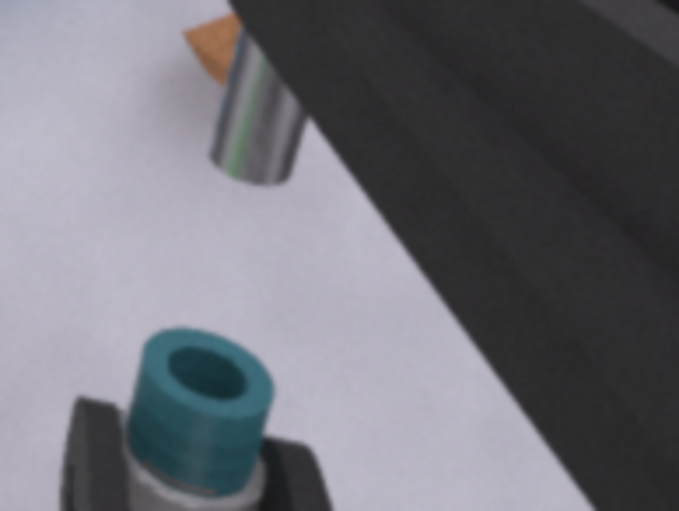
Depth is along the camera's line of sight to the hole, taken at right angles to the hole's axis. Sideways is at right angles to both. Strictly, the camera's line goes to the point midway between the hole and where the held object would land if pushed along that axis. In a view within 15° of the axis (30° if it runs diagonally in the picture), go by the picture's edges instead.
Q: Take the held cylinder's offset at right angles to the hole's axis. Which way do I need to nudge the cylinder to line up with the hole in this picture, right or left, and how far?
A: Right, 0.9 mm

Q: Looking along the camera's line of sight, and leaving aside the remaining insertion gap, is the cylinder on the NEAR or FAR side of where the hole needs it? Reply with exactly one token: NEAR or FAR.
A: NEAR
